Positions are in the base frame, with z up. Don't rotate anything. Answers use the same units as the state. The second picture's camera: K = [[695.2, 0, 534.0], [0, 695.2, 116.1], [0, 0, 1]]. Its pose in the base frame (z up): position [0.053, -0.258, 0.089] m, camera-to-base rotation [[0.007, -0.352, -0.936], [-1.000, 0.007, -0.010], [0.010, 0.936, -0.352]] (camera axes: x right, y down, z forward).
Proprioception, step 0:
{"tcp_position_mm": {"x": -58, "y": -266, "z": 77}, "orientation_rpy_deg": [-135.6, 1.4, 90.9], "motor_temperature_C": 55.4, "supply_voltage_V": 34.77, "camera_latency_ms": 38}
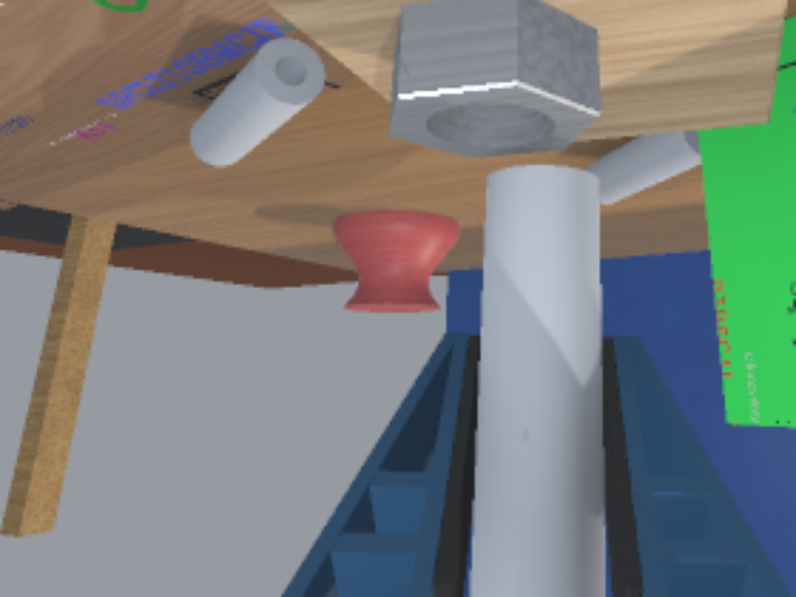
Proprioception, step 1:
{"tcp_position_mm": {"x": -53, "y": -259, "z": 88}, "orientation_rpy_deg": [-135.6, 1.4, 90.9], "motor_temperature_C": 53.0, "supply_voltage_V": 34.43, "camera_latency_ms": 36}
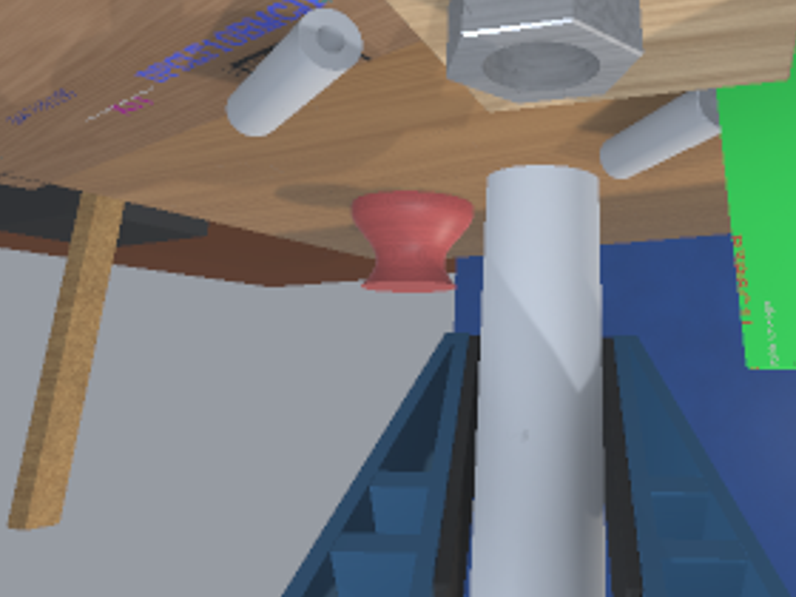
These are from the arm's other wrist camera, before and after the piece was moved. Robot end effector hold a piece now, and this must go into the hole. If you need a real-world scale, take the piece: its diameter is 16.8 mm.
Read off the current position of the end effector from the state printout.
{"x": -53, "y": -259, "z": 88}

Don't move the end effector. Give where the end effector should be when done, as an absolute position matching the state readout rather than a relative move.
{"x": -53, "y": -259, "z": 88}

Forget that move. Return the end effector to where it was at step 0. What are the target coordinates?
{"x": -58, "y": -266, "z": 77}

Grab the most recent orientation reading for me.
[-135.6, 1.4, 90.9]
